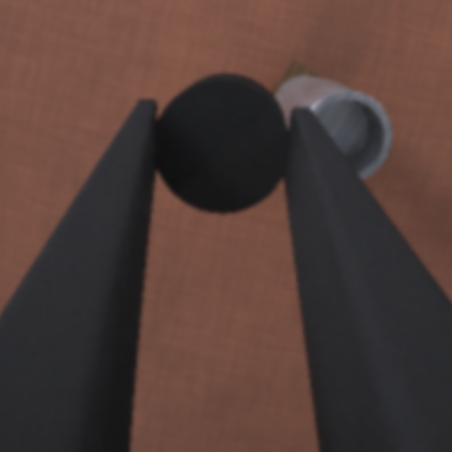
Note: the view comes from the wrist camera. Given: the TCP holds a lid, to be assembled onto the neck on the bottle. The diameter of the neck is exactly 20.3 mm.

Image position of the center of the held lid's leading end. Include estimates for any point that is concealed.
(227, 131)

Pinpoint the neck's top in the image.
(347, 137)

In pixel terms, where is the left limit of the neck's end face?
(302, 138)

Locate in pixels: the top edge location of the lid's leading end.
(226, 72)

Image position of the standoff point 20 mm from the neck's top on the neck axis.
(363, 149)

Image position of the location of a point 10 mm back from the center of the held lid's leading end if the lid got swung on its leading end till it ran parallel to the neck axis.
(225, 137)

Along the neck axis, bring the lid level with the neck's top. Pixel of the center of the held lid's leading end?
(227, 129)

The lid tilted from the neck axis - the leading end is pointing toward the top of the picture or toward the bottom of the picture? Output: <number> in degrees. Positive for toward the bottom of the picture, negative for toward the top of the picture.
-4

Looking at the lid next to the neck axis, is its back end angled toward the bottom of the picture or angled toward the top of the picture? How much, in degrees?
Down, 4 degrees

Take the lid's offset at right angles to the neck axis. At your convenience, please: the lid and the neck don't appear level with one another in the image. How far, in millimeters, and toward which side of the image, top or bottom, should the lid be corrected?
Toward the bottom, 2 mm

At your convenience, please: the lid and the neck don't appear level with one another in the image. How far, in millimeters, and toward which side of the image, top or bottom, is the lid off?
Toward the top, 2 mm

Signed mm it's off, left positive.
26 mm

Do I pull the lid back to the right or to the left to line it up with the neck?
right

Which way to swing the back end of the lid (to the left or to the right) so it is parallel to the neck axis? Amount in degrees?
Right, 2 degrees

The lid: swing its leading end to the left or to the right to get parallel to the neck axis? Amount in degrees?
Left, 2 degrees
